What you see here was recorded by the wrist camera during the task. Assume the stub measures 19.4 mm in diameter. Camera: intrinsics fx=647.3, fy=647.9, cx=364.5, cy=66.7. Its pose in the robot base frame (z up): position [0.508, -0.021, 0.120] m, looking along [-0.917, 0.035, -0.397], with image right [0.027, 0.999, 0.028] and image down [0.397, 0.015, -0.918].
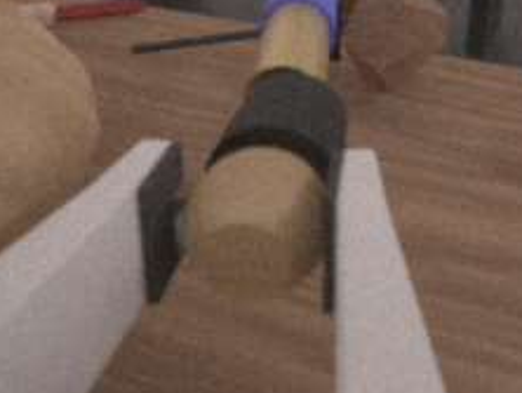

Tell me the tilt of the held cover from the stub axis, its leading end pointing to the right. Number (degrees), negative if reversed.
5
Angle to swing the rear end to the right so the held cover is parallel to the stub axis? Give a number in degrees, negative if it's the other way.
5
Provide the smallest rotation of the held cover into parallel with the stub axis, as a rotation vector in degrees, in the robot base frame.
[0, 5, 4]
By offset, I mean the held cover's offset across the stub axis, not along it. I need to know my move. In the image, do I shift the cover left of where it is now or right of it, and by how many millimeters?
Left of it, 3 mm
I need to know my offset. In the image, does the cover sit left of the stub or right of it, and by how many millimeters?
Right of it, 3 mm
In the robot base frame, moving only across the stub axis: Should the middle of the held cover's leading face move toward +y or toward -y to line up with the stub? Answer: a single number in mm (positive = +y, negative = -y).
-3
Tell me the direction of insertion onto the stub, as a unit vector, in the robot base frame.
[-1.00, 0.00, 0.00]
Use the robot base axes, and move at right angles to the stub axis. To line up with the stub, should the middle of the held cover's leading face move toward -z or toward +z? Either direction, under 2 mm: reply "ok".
ok
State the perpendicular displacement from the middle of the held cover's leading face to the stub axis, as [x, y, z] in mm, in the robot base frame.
[0.0, -3.3, -0.1]
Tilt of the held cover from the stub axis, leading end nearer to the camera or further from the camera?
Further
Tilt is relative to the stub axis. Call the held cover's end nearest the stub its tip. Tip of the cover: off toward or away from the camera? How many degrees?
Away, 4°
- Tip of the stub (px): (283, 103)
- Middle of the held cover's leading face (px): (294, 121)
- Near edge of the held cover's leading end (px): (303, 72)
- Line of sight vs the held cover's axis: 25°
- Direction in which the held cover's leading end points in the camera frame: [0.04, -0.32, 0.95]
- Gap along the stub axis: 9 mm
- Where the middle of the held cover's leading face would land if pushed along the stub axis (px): (297, 103)
